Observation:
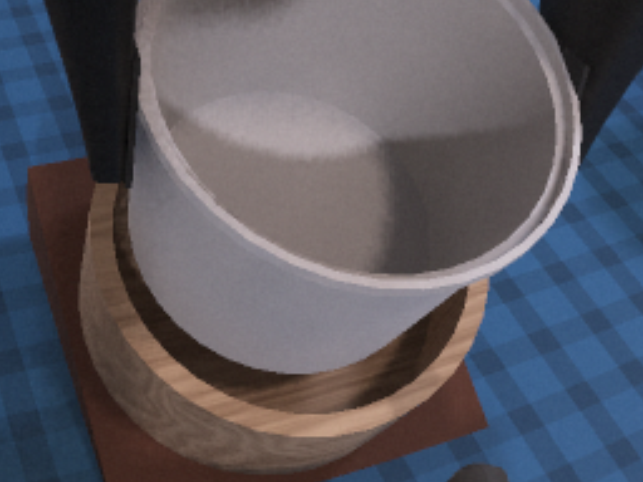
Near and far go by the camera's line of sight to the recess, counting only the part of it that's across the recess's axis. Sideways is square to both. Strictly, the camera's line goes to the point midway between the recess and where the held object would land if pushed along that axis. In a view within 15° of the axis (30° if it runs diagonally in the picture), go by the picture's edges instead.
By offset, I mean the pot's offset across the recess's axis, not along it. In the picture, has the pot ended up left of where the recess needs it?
Yes
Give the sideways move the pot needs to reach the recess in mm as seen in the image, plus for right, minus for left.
+2.6 mm
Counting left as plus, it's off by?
2.6 mm
